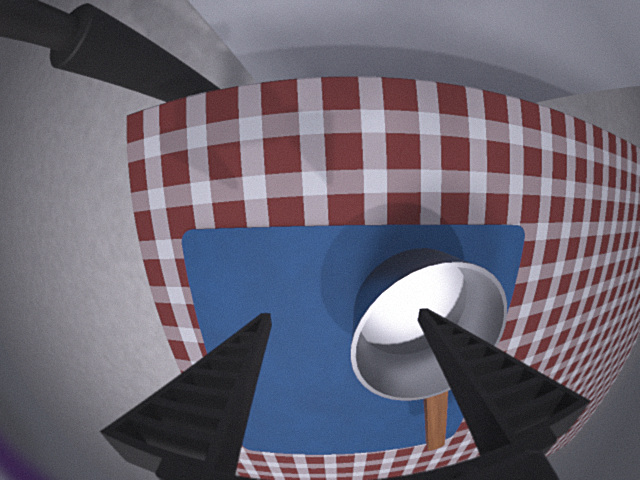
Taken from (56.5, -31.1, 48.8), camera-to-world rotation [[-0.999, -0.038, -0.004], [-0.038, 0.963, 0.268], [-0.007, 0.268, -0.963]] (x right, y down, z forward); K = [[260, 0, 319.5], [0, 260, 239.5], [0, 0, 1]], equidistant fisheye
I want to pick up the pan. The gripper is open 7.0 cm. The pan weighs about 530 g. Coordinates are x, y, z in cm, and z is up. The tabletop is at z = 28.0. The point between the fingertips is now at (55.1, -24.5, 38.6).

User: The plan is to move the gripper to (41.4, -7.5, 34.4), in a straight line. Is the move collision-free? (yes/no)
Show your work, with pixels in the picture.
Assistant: Path of the gripper's tip: (346, 318) to (454, 423)
Height above the table: 10.6 cm to 6.4 cm
Nothing is in the way.
Answer: yes

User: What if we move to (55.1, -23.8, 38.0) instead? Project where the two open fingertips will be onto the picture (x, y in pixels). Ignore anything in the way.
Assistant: (273, 325) and (411, 321)

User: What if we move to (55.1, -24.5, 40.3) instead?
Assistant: (264, 342) and (430, 335)

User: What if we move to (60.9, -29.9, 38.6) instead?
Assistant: (150, 203) and (298, 193)

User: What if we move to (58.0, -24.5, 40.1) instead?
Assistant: (201, 331) and (363, 334)

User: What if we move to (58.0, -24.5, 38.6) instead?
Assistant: (214, 313) and (359, 315)

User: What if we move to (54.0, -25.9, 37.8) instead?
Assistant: (296, 288) and (438, 282)

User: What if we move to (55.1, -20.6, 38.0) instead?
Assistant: (276, 369) and (400, 365)
